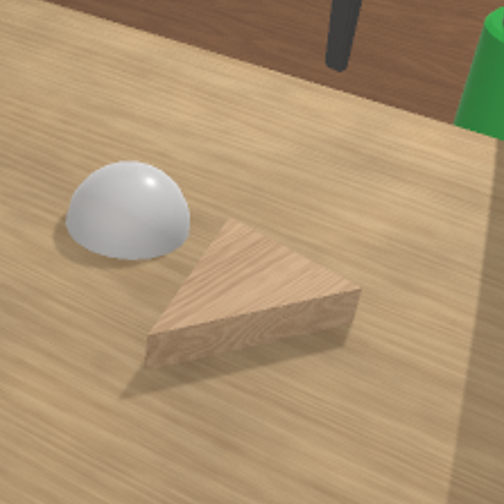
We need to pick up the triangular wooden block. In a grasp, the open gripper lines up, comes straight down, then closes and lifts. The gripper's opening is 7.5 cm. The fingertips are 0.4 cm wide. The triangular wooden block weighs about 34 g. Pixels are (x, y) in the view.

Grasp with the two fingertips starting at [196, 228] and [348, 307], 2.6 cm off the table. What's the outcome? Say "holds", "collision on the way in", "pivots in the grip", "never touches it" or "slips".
never touches it
